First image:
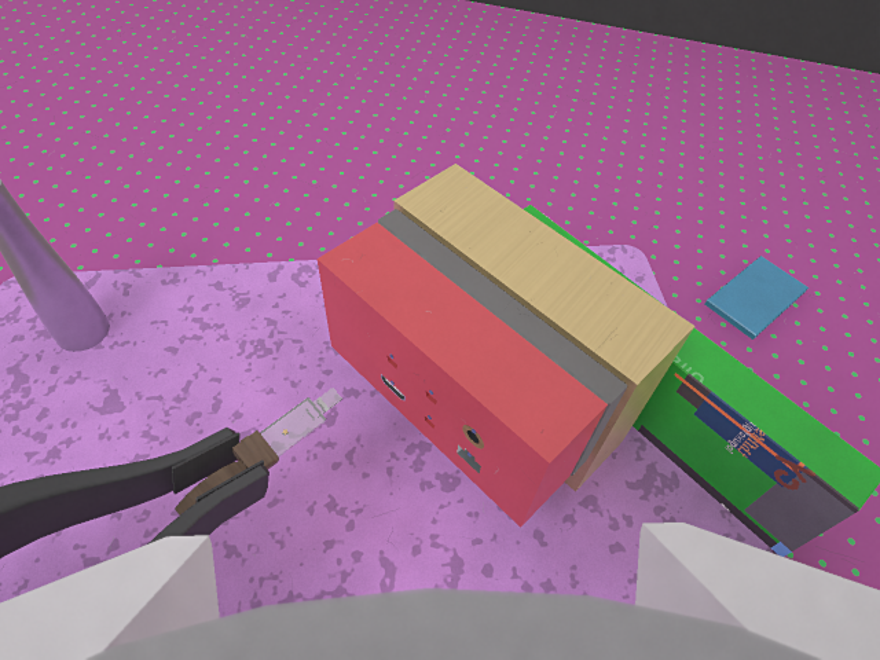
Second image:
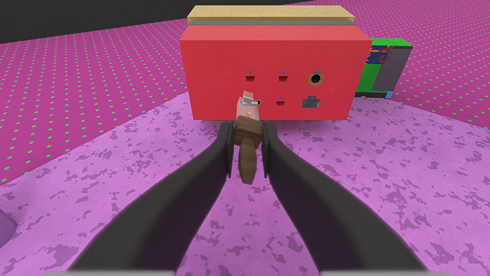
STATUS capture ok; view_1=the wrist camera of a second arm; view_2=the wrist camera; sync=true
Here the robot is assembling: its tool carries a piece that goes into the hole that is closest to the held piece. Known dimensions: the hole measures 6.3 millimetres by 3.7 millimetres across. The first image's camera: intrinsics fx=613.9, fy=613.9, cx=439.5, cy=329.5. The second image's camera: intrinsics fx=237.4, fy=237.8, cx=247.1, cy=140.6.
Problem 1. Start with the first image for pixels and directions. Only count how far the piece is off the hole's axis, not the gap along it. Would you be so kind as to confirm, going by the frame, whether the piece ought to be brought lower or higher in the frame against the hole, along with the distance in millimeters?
Lower, 3.0 mm
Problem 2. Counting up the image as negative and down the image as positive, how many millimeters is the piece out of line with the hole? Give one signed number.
-3.0 mm
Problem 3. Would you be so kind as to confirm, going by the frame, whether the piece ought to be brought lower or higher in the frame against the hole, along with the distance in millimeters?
Lower, 3.0 mm
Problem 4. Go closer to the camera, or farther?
Farther.
